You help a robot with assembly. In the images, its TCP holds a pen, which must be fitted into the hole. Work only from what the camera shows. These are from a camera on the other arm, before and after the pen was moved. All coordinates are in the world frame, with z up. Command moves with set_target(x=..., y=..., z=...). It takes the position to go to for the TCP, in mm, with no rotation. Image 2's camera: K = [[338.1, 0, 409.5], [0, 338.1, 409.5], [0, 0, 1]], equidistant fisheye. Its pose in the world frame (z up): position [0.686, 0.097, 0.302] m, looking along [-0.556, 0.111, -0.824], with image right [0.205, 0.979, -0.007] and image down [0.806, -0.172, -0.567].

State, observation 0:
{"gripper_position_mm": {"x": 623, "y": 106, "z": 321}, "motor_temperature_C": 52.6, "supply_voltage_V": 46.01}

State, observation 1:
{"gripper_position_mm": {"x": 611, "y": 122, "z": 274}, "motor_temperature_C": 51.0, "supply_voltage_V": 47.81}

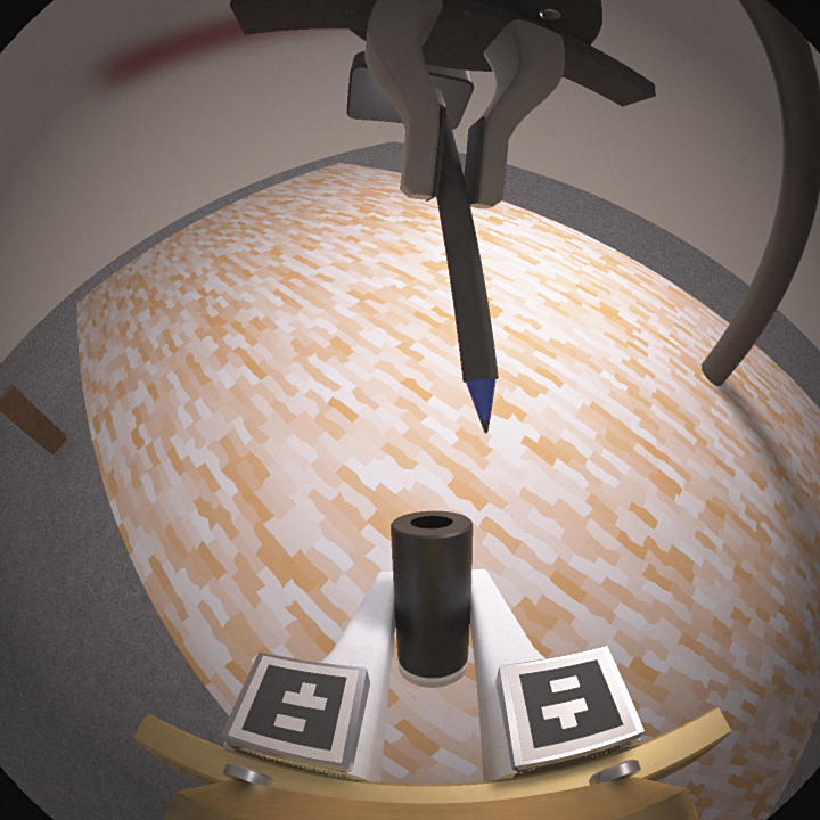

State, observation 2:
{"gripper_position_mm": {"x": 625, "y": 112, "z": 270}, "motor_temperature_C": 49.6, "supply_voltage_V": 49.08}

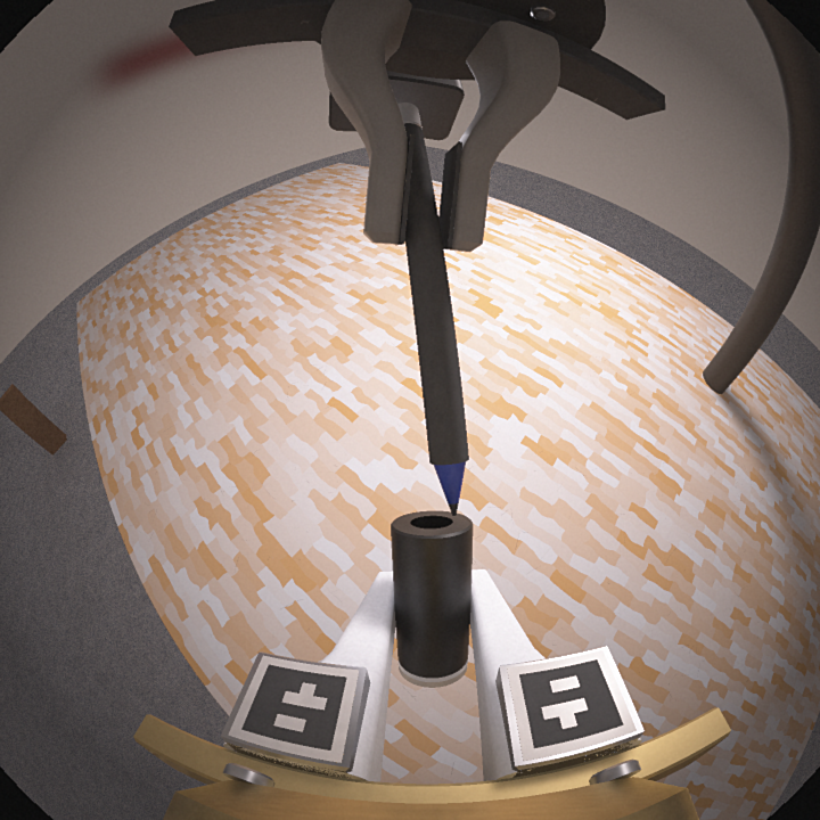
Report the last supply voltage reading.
49.08 V
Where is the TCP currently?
{"x": 625, "y": 112, "z": 270}
